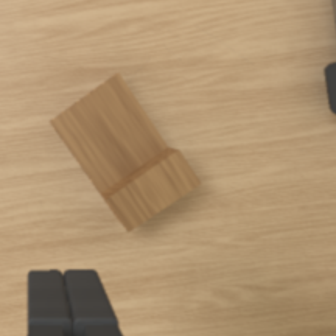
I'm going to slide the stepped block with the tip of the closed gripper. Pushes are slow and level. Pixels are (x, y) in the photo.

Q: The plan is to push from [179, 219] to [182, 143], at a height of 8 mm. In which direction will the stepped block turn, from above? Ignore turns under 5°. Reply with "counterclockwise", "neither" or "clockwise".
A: counterclockwise
